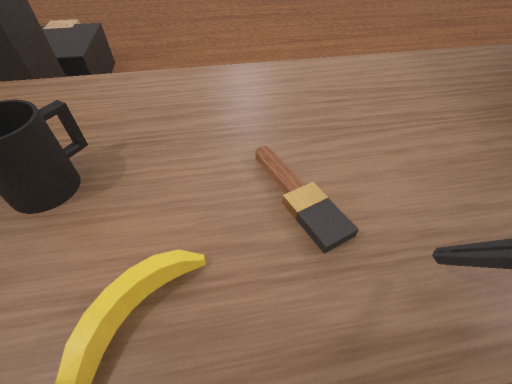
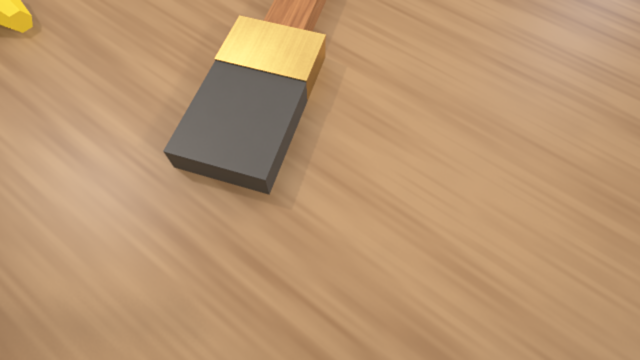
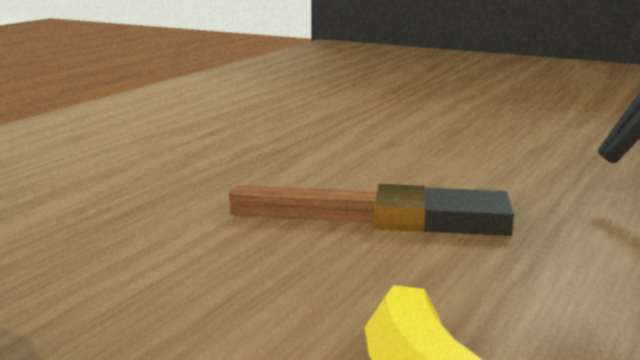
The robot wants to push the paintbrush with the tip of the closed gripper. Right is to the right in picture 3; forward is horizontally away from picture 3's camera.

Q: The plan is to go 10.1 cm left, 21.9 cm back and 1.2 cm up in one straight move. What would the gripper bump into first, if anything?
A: Nothing
